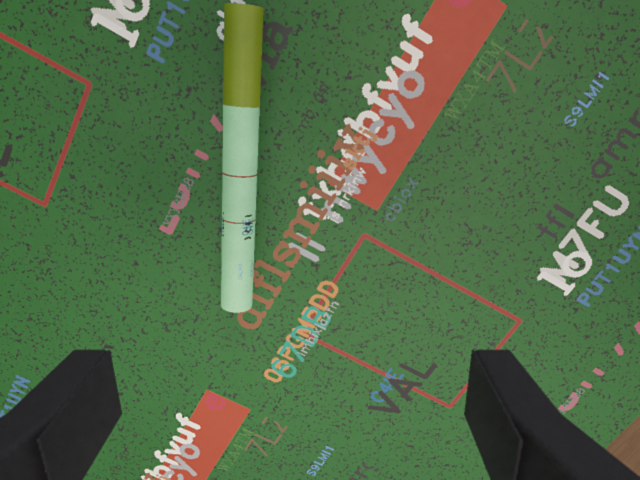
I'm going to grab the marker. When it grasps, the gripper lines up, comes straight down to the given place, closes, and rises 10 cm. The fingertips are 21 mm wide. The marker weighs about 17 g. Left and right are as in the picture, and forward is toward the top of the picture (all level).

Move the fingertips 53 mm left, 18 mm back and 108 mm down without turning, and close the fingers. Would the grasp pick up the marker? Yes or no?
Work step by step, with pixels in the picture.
Open fingertips: [110, 277] and [297, 276]
Their height above the table: 8 mm
Way in: clear.
The fingers overlap it by 8 mm from their tips.
Width at the pads: 21 mm
Once gripped, the pads press on it head-on.
Weight: about 17 g
Center of mass: [239, 171], 54 mm horizontally from the middle of where it's gripped
The pads can hold that.
Answer: Yes

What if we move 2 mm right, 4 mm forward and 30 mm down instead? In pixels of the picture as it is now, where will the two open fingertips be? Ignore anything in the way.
[161, 315] and [449, 315]

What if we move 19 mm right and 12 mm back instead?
[188, 417] and [530, 418]
